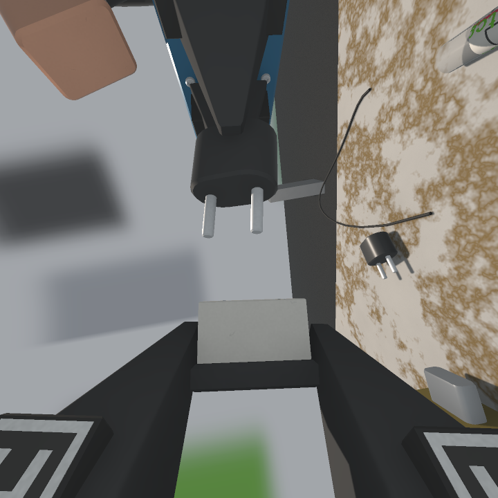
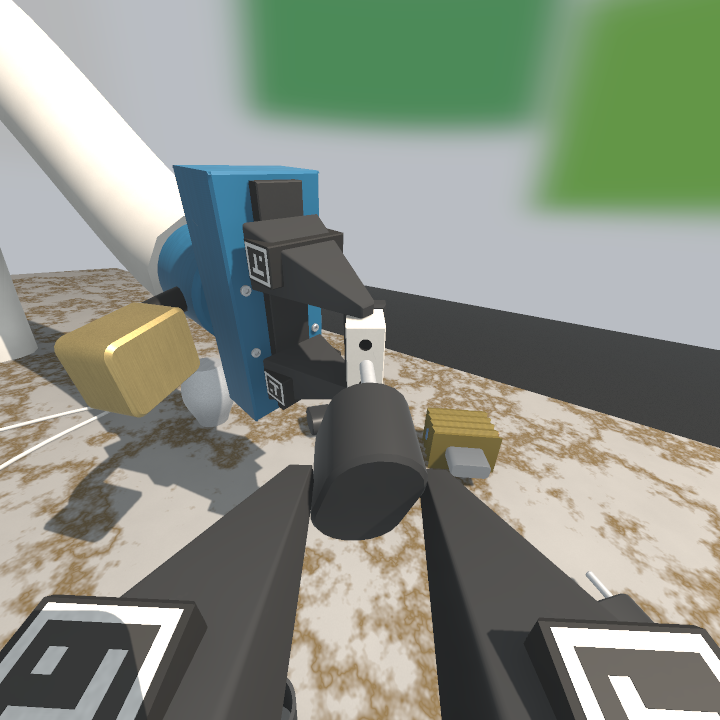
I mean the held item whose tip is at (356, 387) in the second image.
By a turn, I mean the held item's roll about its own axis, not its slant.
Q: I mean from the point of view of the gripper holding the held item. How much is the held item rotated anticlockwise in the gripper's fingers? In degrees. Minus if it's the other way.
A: -19.1
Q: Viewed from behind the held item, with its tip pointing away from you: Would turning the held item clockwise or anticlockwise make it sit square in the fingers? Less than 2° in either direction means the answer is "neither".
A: anticlockwise
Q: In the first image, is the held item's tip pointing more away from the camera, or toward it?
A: toward
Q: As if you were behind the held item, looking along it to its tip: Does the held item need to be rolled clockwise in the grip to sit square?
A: no
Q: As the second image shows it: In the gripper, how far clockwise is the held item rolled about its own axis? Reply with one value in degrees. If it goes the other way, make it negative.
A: 19.1
